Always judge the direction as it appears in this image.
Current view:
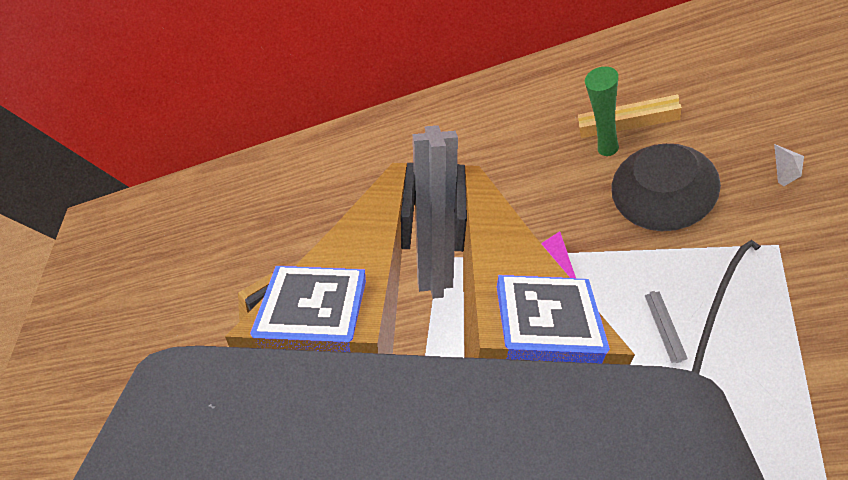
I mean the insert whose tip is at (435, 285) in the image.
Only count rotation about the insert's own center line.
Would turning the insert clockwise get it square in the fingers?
Yes
